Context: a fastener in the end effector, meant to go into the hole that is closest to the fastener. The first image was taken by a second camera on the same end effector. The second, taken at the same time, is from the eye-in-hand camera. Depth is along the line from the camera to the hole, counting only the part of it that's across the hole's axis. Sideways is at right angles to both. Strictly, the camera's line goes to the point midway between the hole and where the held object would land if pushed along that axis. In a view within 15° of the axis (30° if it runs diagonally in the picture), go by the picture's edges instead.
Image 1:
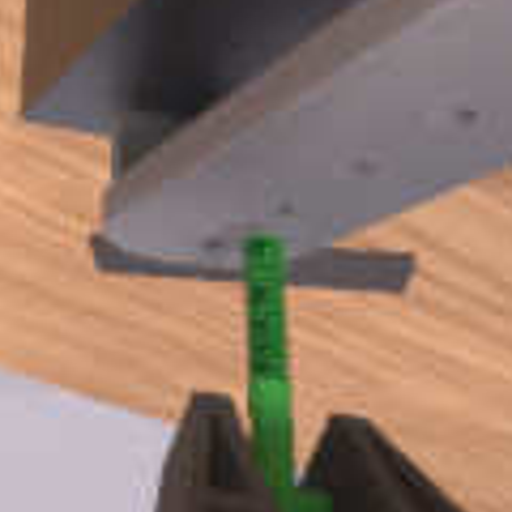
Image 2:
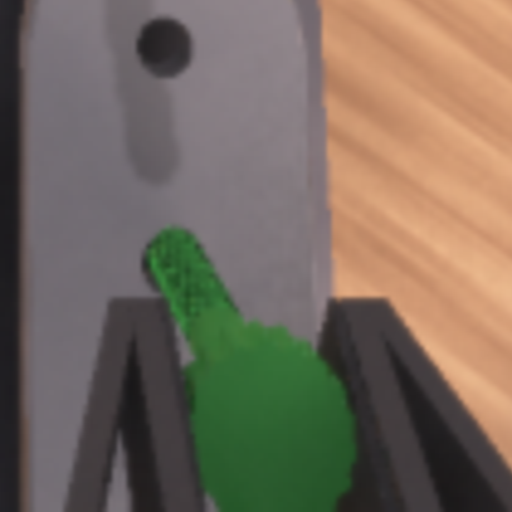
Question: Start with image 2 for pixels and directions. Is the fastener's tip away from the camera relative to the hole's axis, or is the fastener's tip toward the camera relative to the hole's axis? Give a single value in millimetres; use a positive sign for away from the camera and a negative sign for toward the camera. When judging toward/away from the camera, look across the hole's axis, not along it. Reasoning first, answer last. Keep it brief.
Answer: Image 2: tip at [175, 255], hole at [170, 264]
Image 1: tip at [263, 239], hole at [268, 210]
Let g be the gap along the axis, d the offset away from image 2's camera, and s the offset to the right in image 2
s ≈ 0.6 mm
In image 2 it looks -0.4 mm out along the axis: 0.37 g + 0.93 d - 0.01 s = -0.4
In image 1 it looks 2.8 mm out along the axis: 0.96 g - 0.29 d + 0.01 s = 2.8
Solving: g = 2.5 mm, d = -1.4 mm
Answer: -1.4
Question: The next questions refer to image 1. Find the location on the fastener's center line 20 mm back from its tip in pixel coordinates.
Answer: [272, 458]
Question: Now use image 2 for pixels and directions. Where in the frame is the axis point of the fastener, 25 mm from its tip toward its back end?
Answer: [269, 433]
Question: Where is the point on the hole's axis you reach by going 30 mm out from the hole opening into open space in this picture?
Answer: [280, 484]
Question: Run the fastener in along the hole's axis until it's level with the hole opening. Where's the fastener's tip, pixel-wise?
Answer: [168, 242]
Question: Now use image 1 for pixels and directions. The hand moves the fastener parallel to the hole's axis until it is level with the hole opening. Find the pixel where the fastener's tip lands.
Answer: [262, 214]
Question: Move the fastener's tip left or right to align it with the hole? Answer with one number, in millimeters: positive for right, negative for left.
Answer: 0.6
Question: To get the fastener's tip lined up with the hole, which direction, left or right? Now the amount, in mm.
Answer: right, 0.6 mm
